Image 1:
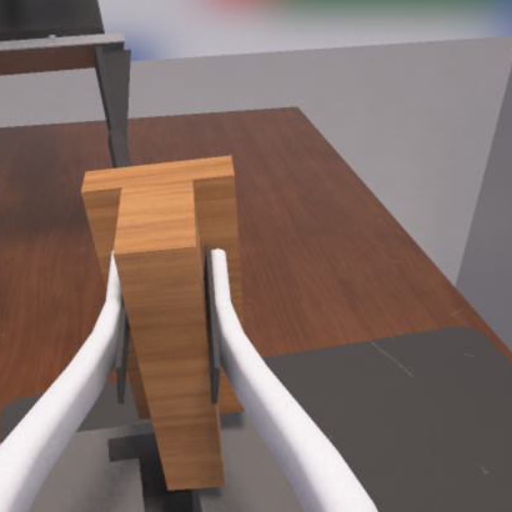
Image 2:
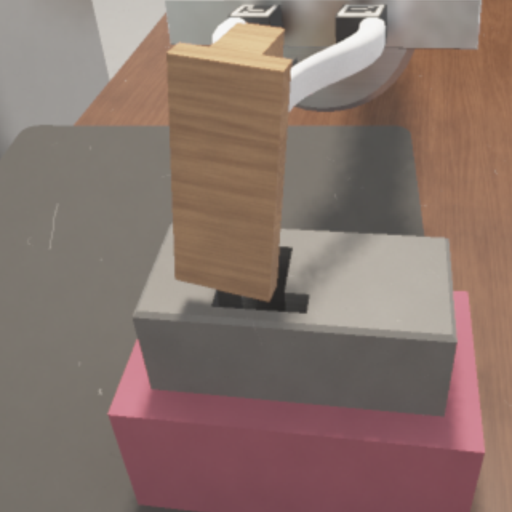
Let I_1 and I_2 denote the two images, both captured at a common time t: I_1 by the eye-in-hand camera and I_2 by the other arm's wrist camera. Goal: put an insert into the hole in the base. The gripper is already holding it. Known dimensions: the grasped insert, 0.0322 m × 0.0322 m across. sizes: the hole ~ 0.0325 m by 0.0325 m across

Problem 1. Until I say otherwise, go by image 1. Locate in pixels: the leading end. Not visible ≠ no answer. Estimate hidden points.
(194, 436)
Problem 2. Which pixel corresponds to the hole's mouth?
(167, 474)
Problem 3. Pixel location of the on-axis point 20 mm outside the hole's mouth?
(163, 424)
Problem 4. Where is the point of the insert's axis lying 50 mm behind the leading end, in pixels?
(172, 303)
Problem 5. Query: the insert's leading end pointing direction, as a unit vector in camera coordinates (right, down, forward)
[0.12, 0.76, 0.63]
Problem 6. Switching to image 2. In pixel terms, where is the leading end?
(237, 261)
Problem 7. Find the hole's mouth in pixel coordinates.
(265, 276)
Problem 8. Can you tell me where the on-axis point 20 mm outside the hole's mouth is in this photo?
(262, 232)
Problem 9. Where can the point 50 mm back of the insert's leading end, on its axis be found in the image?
(241, 129)
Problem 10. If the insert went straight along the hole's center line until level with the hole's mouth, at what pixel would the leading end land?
(239, 282)
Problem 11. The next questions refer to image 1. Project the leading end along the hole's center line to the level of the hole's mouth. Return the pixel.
(195, 459)
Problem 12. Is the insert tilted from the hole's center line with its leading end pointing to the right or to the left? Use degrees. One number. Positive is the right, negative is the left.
4
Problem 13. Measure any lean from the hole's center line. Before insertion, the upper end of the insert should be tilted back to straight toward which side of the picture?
Right
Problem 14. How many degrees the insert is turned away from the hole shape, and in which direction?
8° clockwise
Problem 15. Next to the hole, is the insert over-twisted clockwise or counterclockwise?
clockwise
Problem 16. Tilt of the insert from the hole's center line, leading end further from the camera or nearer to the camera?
further
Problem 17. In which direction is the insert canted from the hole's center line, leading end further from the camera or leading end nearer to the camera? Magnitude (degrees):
further, 6°
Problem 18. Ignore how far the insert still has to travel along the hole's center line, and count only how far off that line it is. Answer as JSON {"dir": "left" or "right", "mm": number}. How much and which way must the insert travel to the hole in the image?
{"dir": "left", "mm": 8}
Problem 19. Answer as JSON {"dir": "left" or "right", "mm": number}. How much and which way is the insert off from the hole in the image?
{"dir": "right", "mm": 8}
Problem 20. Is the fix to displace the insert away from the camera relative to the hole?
No
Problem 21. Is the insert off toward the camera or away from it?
away
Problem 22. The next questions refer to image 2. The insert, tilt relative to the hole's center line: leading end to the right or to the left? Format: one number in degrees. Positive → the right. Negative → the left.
-6
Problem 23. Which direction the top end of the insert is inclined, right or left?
It is inclined to the right.
